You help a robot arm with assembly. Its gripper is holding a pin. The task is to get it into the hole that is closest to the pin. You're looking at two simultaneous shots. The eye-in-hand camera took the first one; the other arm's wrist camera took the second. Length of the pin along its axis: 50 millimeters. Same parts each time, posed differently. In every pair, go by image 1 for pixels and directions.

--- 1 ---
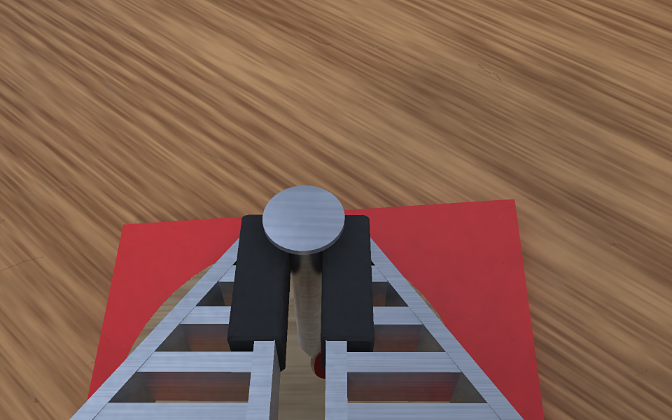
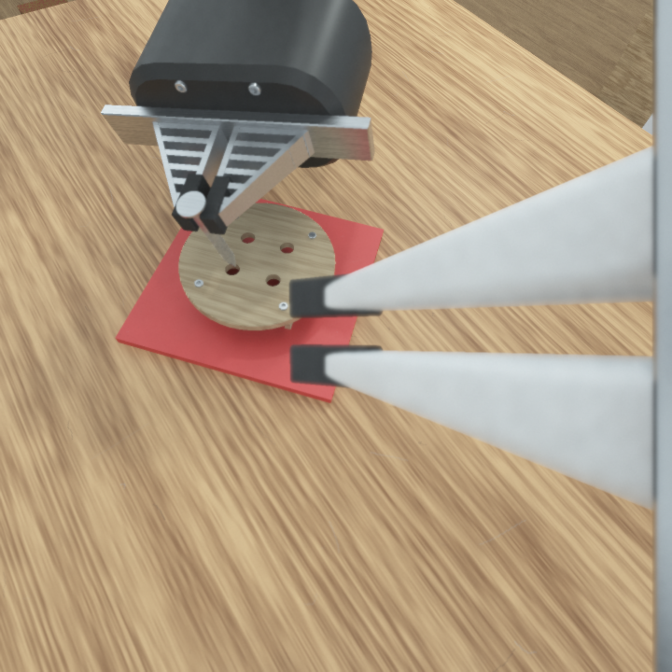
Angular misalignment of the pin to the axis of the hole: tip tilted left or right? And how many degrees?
10.0 degrees left
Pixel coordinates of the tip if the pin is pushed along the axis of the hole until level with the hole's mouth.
(316,361)

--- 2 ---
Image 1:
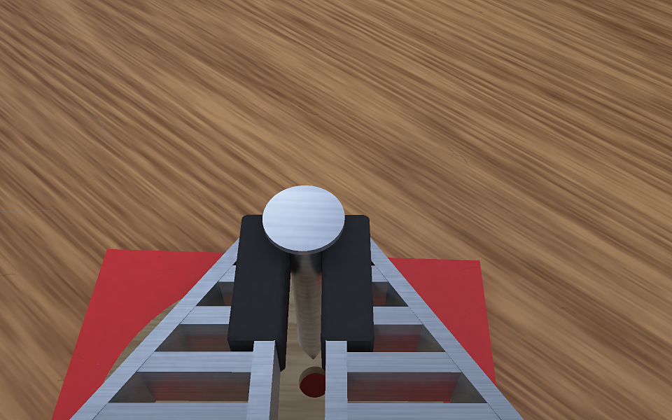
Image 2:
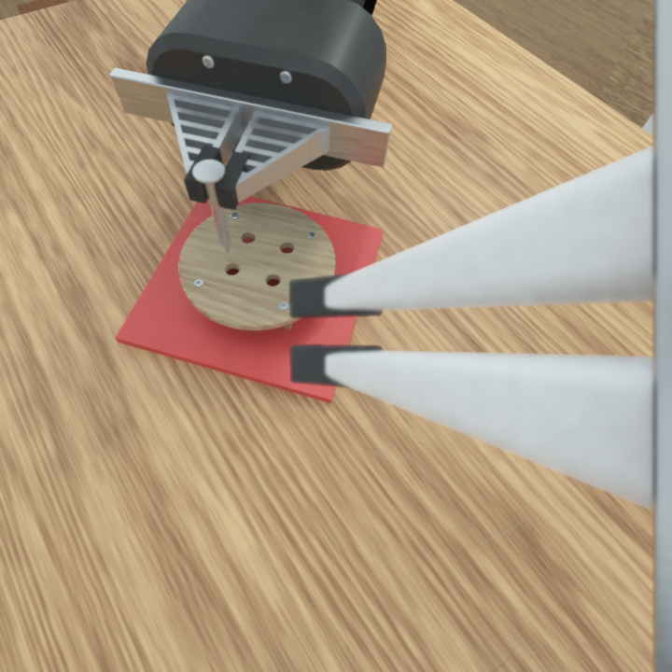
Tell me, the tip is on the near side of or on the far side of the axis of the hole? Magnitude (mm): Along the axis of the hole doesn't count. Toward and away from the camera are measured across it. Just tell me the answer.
0.0 mm
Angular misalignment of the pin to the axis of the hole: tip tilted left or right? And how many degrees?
0.0 degrees
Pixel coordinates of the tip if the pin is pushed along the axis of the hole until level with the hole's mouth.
(314,381)
